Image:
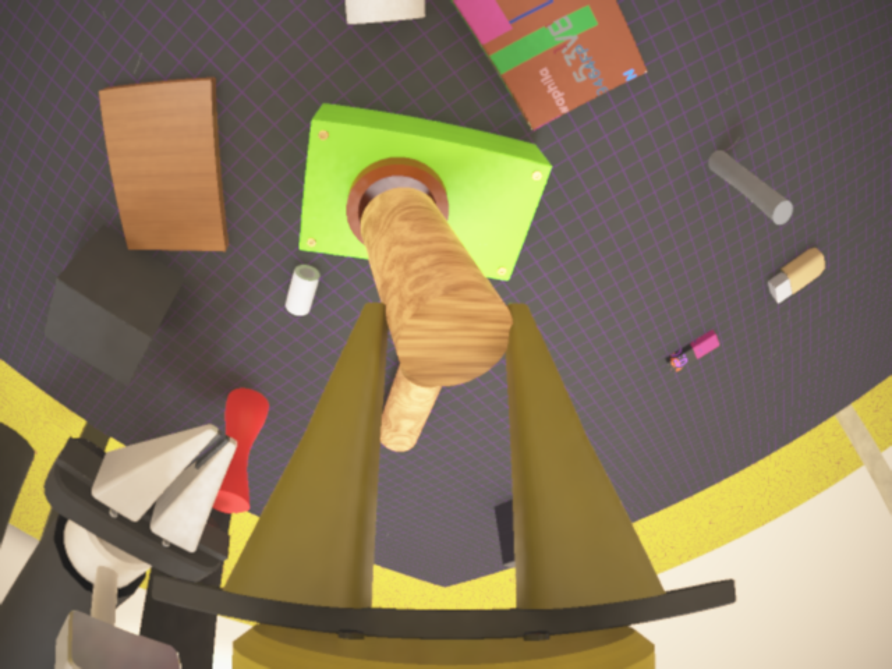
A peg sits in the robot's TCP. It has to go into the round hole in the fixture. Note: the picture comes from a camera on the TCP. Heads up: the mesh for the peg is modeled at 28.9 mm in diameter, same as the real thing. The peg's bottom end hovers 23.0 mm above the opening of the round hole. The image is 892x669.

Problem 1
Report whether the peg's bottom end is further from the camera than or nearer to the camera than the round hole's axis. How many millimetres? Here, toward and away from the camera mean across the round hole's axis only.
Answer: nearer, 6.7 mm

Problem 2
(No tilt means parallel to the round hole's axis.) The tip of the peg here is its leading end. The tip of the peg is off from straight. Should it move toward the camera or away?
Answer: toward

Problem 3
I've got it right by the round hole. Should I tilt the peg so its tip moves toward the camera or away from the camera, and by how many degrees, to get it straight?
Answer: Tip toward the camera, 4.4°

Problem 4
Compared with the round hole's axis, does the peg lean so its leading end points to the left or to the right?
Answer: left
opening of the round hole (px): (397, 212)
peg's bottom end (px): (400, 224)
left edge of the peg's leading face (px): (360, 228)
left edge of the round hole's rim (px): (357, 213)
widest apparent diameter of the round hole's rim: 79 px
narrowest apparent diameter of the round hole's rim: 70 px
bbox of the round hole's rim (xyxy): [357, 176, 437, 246]
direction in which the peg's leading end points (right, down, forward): [-0.27, -0.60, 0.76]
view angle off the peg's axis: 26.4°
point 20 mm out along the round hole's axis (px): (397, 236)
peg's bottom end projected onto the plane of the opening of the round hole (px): (400, 197)
